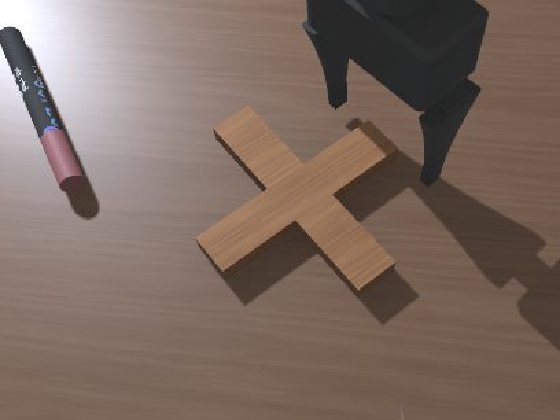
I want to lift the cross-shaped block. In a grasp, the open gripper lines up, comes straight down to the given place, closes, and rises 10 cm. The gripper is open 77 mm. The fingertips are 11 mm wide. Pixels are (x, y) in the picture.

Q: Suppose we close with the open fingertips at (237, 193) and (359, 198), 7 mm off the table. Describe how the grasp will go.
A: It's held firmly, and lifts cleanly.
